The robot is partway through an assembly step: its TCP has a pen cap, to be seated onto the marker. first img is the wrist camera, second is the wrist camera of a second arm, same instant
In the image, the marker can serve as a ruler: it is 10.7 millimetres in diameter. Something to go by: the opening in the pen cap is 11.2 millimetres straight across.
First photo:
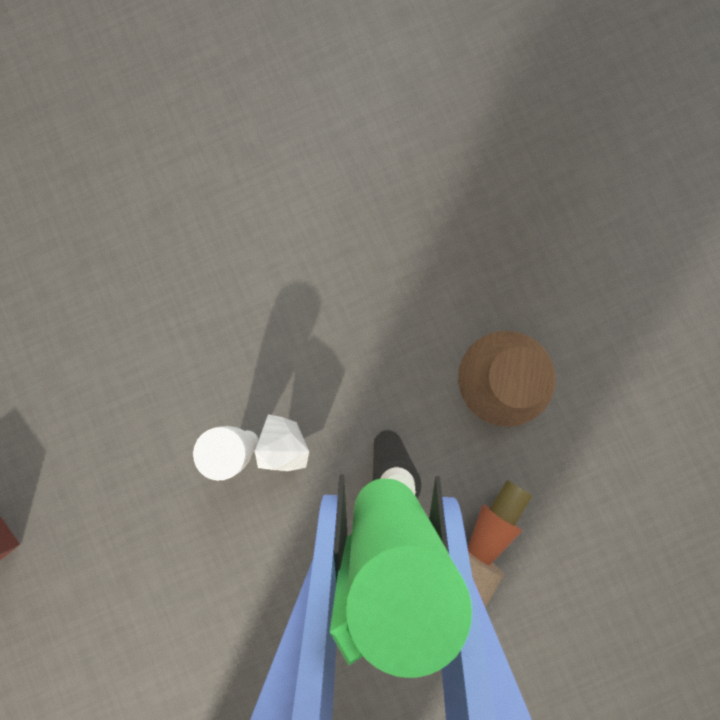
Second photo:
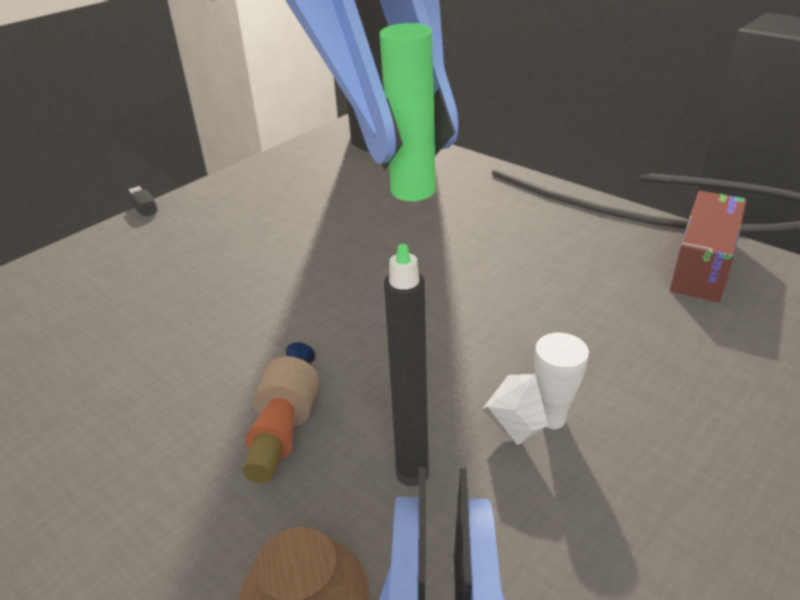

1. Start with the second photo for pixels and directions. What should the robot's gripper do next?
Swing the pen cap's rear end 2 degrees away from the camera, pivoting on its leading end. Shift the pen cap 4.3 mm left. Then slide it straight on.
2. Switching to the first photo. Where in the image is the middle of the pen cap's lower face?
(386, 511)
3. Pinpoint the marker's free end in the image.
(399, 496)
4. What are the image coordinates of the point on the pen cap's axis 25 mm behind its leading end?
(394, 544)
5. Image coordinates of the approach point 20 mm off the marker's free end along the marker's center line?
(403, 516)
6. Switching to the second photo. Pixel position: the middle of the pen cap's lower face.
(413, 189)
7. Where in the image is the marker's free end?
(402, 246)
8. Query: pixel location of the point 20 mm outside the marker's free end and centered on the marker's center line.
(400, 195)
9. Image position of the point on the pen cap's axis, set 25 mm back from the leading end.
(410, 117)
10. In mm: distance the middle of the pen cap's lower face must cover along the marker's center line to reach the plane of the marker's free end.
21.7 mm
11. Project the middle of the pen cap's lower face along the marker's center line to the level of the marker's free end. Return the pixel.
(415, 245)
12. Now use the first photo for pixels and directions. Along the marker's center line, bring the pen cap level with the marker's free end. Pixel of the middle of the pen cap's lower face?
(384, 490)
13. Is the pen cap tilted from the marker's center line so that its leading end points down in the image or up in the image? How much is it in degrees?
2 degrees down
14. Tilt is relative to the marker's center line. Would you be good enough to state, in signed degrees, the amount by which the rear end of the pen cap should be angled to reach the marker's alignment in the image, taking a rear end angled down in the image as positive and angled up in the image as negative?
+2°
